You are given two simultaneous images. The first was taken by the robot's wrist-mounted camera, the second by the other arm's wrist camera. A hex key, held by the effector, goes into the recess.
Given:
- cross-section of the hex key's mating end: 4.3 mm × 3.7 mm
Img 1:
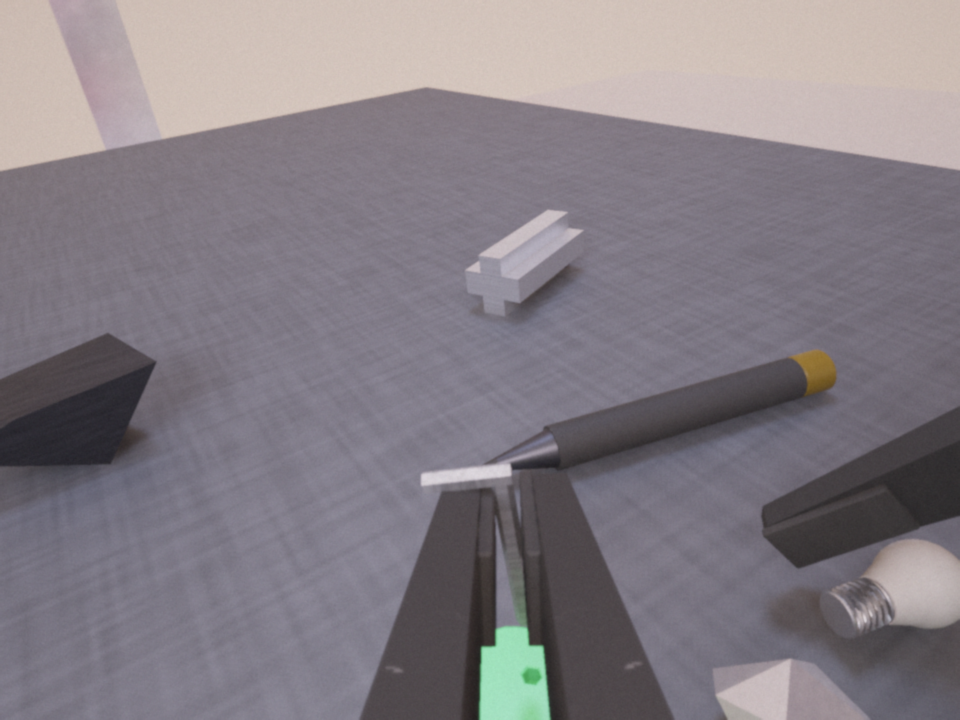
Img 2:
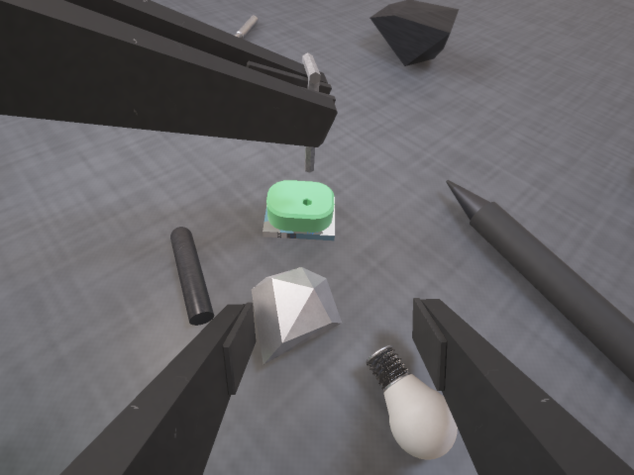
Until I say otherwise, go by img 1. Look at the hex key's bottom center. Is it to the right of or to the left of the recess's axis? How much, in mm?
0.0 mm

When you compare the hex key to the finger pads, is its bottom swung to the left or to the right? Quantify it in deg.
right, 6°

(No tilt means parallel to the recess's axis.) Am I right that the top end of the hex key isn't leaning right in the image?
Yes

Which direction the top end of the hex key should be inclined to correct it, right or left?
It should be inclined to the right.
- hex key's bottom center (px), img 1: (526, 619)
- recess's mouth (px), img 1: (531, 675)
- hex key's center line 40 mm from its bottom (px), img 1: (500, 477)
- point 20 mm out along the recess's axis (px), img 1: (526, 618)
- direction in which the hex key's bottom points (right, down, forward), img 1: [0.15, 0.85, 0.50]
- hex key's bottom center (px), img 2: (309, 170)
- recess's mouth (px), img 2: (307, 201)
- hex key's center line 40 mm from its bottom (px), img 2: (313, 77)
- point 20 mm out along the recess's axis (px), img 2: (309, 169)
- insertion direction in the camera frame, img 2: [-0.07, 0.62, 0.79]
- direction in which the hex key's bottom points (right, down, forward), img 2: [-0.06, 0.66, 0.75]
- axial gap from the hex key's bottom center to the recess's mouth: 19.6 mm
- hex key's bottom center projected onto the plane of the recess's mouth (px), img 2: (307, 201)
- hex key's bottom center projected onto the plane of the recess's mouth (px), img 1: (531, 675)

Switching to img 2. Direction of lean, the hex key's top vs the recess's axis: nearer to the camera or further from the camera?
further
